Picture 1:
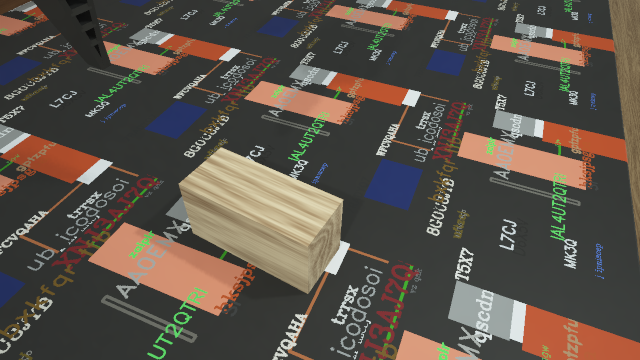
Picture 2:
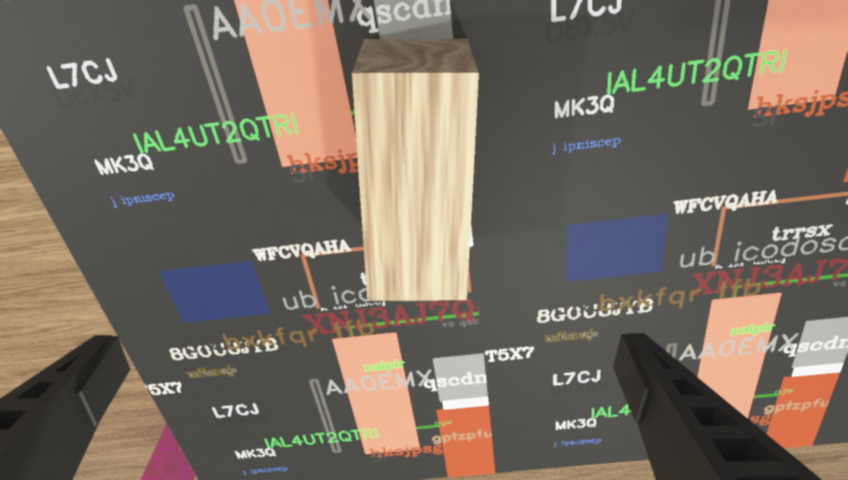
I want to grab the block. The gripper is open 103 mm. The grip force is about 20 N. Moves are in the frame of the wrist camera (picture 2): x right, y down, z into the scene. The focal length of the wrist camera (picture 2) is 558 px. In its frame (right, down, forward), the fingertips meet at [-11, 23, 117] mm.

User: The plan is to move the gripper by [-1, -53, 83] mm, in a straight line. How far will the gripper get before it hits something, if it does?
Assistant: All the way

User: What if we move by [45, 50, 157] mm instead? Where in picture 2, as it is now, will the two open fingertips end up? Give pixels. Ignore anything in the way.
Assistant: [388, 390] and [597, 389]
